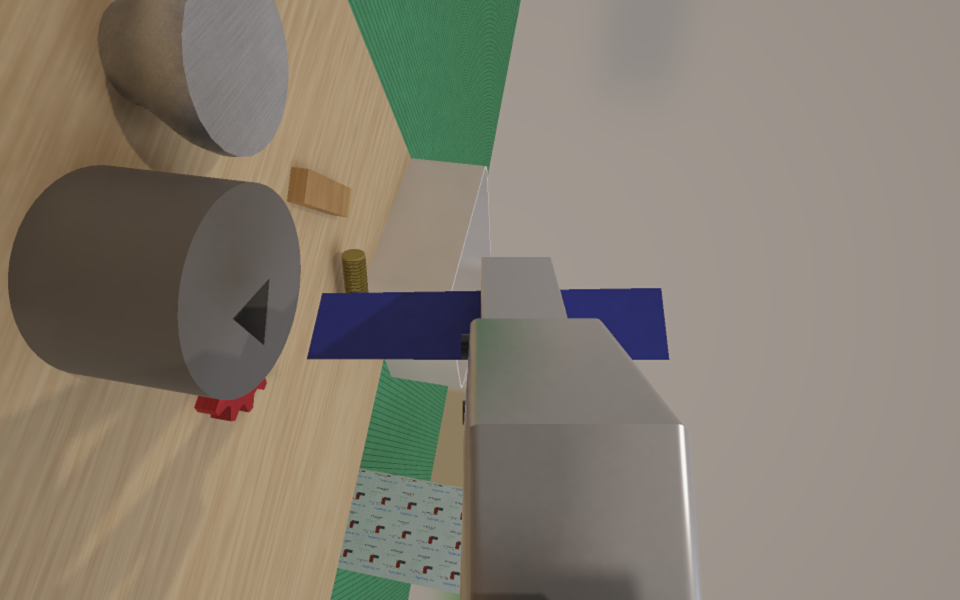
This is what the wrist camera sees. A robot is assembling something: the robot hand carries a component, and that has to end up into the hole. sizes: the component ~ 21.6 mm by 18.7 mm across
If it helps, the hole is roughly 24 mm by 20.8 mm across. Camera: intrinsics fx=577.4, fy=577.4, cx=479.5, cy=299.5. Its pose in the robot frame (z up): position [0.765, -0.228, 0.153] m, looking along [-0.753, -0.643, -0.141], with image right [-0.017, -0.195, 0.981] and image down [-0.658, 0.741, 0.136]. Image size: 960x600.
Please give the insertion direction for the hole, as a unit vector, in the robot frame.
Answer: [0.00, 0.00, -1.00]
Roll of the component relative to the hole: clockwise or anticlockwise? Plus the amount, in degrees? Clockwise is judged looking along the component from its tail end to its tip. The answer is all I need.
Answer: anticlockwise, 25°
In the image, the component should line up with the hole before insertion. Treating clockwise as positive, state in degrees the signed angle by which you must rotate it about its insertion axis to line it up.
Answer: +25°
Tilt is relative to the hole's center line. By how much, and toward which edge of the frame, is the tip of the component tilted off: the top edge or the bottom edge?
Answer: 9° toward the bottom edge
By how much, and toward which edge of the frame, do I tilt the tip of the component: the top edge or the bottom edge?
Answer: 9° toward the top edge
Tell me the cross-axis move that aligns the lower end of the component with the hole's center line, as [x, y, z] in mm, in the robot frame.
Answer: [-13.3, -13.7, 0.0]
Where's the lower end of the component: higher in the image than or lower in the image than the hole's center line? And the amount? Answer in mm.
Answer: lower, 3.5 mm
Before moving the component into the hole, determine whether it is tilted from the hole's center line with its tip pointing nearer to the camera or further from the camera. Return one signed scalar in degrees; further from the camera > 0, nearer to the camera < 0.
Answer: +1
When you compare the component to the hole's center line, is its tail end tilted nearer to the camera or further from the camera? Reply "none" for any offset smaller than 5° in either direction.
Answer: none
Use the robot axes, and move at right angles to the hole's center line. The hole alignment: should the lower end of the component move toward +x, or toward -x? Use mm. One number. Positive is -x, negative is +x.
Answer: +13.3
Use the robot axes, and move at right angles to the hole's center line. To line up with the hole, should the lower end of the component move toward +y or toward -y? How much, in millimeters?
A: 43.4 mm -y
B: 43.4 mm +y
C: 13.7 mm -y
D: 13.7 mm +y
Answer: C
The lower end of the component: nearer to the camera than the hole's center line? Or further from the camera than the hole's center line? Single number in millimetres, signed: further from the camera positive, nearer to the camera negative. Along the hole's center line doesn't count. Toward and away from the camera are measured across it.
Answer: -18.7
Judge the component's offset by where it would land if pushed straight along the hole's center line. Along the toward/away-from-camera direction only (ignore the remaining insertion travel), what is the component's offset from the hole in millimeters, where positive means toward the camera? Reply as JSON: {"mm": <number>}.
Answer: {"mm": 18.7}
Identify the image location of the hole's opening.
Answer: (257,314)
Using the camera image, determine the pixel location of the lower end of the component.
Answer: (322,335)
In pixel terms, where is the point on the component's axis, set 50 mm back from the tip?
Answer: (489,334)
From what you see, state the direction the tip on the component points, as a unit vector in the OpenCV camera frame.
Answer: [-0.99, 0.01, 0.15]
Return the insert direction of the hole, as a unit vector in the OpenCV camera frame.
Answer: [-0.98, -0.14, 0.14]
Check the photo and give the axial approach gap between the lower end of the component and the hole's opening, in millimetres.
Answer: 31.8 mm
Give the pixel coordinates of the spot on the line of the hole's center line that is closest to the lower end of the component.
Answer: (346,327)
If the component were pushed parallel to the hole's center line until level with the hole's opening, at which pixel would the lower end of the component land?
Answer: (224,320)
